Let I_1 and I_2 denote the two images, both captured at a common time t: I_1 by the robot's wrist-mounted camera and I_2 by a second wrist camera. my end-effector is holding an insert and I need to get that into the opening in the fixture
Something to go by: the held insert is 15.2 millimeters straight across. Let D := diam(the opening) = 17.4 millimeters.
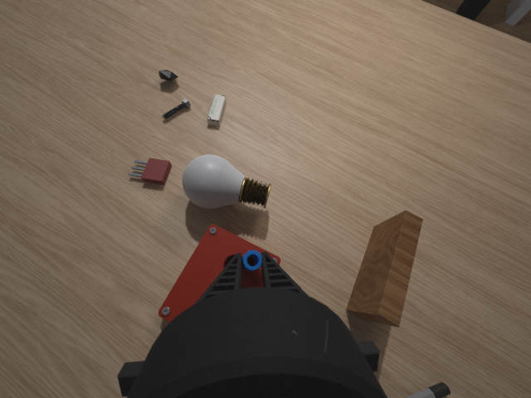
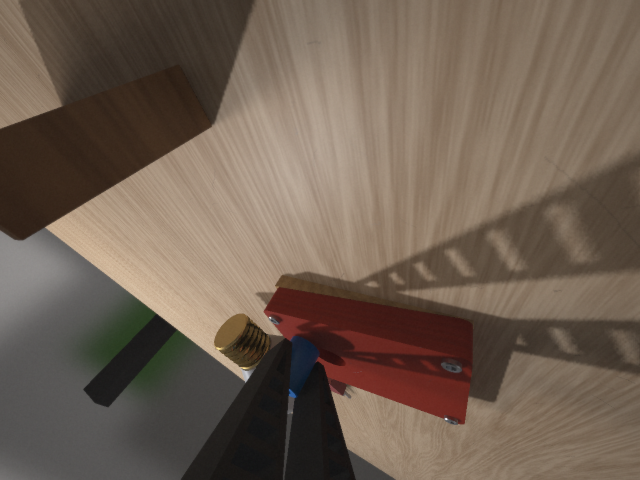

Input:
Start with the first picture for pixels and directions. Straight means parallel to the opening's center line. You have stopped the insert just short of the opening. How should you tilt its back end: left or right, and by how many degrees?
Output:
Left, 7°

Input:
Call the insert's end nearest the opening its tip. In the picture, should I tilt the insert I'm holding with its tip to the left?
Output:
No

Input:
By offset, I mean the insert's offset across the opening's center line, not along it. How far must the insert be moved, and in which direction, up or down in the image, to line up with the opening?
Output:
2.3 mm down

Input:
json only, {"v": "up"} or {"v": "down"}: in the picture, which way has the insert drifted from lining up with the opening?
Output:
{"v": "up"}

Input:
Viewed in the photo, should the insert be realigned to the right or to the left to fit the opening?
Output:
Left

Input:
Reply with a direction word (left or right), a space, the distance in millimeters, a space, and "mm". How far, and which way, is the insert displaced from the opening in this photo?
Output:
right 13.6 mm

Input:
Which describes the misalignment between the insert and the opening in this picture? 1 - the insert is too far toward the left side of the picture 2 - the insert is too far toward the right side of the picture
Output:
2
